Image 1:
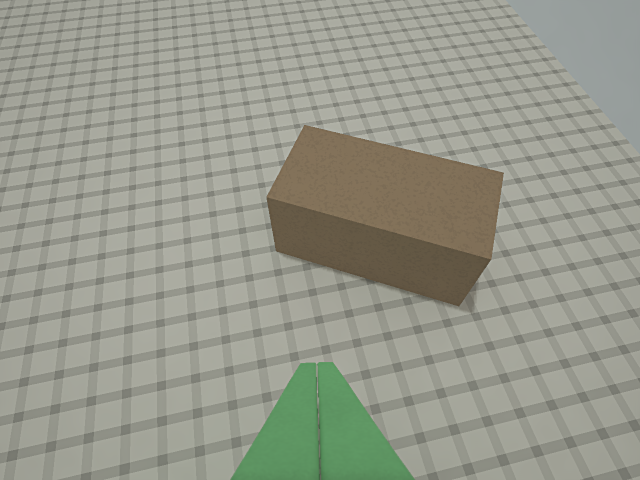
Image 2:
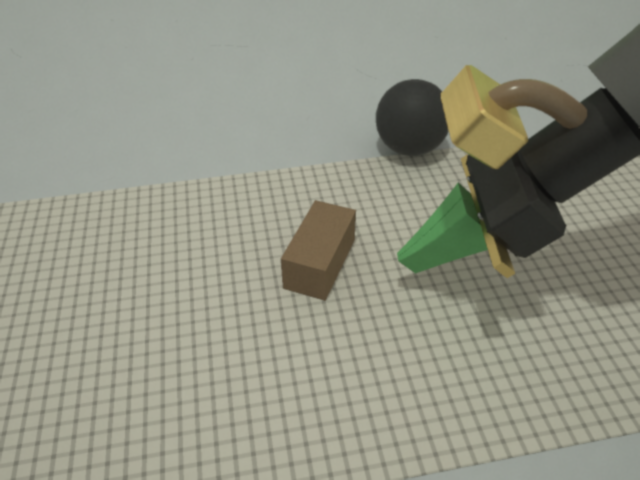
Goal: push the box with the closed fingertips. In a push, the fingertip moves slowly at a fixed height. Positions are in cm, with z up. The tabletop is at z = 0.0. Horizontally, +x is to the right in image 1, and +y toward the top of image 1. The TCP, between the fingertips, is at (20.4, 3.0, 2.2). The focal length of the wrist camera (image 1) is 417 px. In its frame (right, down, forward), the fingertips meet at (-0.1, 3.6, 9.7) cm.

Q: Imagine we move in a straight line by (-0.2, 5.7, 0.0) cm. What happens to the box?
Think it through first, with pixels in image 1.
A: The push goes from (317, 396) to (313, 201).
In image 1, it goes mostly up.
The center of mass is at (381, 214). Projected to the push's height, it's at (383, 201).
The push's line passes left of the center of mass.
Pushing up, left of the center of mass, turns it clockwise.
Answer: It slides, and turns clockwise by about 25° (seen from above).

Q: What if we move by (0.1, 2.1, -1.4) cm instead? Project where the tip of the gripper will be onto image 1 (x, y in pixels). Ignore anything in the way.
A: (322, 332)

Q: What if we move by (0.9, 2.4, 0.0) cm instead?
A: (350, 302)

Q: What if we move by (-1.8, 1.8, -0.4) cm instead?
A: (248, 326)
